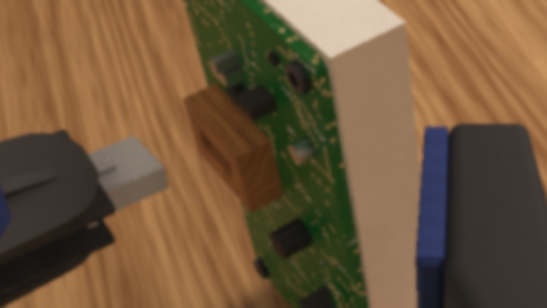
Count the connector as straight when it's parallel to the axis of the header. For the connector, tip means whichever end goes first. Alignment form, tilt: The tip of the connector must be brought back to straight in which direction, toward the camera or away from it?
The tip must be brought back 8° toward the camera.
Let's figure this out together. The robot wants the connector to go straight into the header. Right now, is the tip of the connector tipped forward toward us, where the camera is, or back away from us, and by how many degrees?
Back away from us, 8 degrees.
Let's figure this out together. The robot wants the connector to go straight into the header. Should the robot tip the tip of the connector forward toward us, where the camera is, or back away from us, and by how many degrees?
Forward toward us, 8 degrees.
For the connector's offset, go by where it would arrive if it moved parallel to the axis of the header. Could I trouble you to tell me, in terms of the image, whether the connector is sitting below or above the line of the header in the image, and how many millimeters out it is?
Above, 5 mm
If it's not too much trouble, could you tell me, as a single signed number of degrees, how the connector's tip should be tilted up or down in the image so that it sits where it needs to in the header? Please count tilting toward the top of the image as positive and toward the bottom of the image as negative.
+3°
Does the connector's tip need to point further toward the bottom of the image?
No
